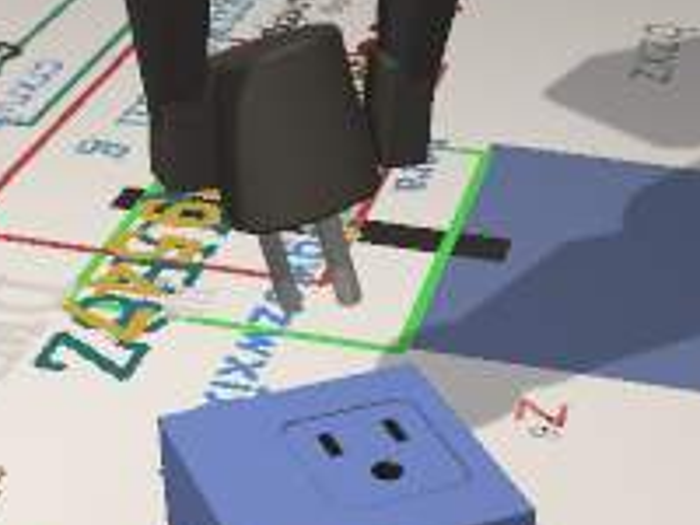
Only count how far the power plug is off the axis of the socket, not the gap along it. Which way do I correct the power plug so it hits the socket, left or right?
right

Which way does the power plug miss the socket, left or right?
left

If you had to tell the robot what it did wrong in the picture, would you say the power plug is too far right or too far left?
I'd say it's too far left.

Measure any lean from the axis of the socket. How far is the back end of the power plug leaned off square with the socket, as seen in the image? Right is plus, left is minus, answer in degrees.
-17°

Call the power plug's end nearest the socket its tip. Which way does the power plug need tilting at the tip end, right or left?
Left

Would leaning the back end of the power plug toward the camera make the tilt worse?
No

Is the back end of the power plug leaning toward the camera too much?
No

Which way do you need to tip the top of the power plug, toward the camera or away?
toward

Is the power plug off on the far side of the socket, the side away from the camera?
Yes

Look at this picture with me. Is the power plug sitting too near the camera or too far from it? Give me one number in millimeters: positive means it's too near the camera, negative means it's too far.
-29 mm
